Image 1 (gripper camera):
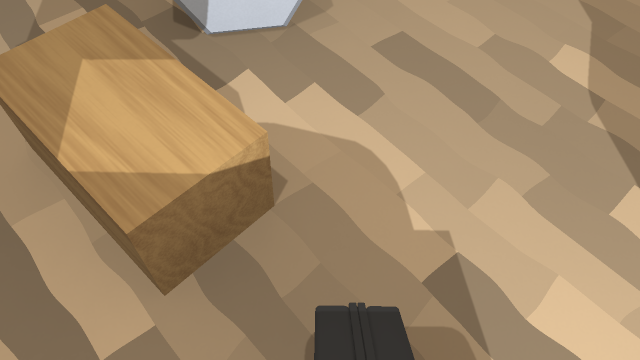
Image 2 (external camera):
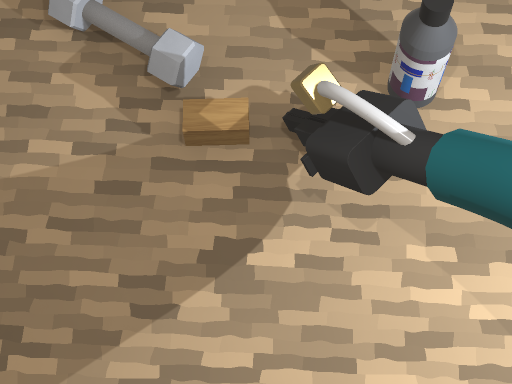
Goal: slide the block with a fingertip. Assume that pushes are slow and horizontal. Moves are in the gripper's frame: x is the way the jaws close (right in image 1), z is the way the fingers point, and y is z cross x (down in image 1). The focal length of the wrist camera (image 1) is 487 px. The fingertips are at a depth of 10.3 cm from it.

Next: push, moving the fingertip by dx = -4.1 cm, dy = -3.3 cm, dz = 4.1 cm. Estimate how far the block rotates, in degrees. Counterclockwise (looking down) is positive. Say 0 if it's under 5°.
16

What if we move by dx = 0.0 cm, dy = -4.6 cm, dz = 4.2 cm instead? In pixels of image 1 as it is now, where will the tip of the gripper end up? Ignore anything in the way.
(349, 99)

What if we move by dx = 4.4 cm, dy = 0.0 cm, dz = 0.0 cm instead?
(560, 343)

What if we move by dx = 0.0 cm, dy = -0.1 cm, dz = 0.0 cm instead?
(355, 337)
